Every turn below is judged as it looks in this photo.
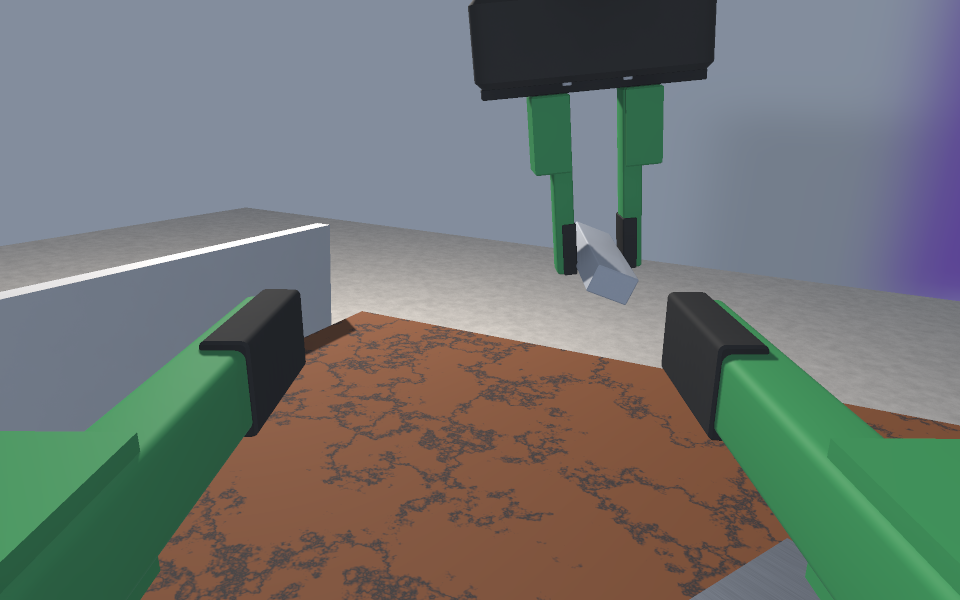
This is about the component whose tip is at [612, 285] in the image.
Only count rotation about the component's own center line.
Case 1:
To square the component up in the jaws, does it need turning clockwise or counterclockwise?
Counterclockwise

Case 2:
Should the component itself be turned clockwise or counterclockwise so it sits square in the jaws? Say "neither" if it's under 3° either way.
Counterclockwise
